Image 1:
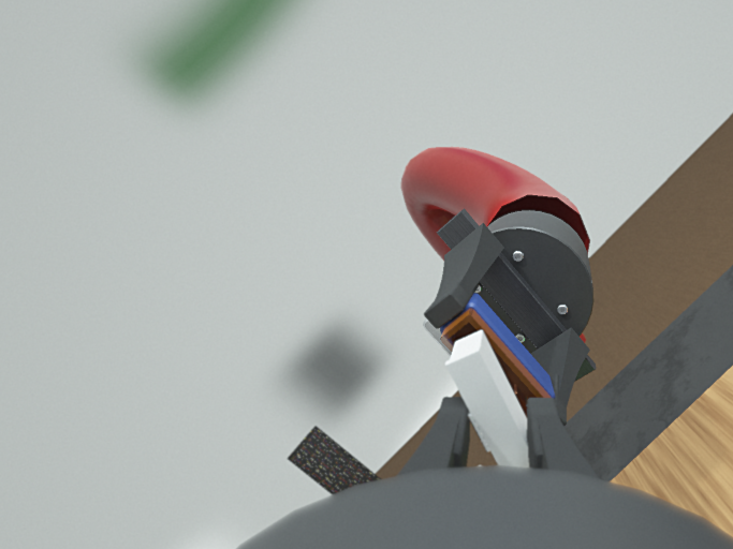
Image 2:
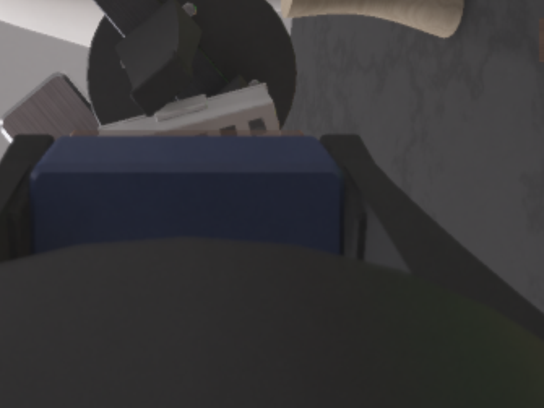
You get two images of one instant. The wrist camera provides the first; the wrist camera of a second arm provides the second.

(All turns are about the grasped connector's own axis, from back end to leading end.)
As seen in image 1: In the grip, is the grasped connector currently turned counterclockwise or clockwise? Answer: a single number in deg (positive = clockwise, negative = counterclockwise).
-26

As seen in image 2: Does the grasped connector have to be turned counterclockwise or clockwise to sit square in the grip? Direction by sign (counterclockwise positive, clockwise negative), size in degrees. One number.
+26
